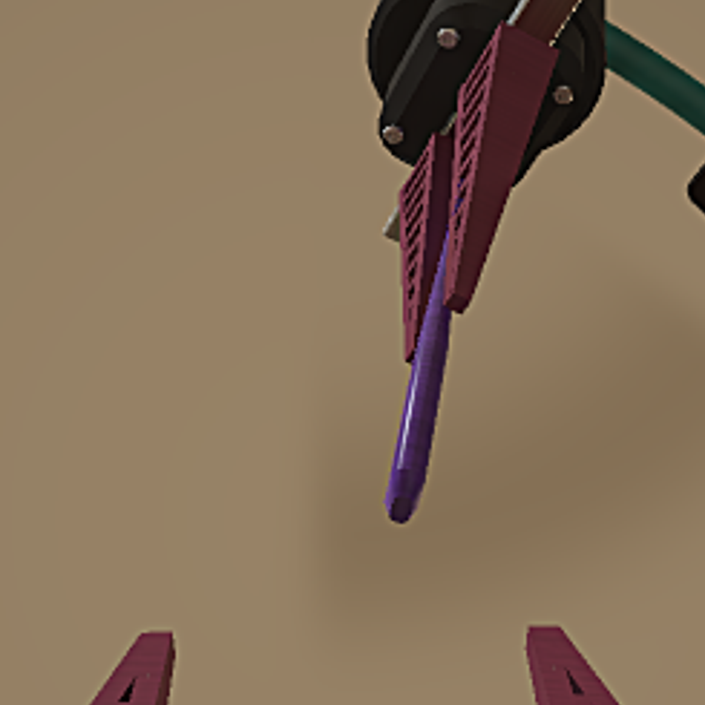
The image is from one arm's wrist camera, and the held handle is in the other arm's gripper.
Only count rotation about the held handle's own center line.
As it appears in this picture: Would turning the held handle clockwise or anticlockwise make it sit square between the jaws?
Clockwise

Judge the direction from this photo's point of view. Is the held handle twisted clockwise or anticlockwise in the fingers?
Anticlockwise
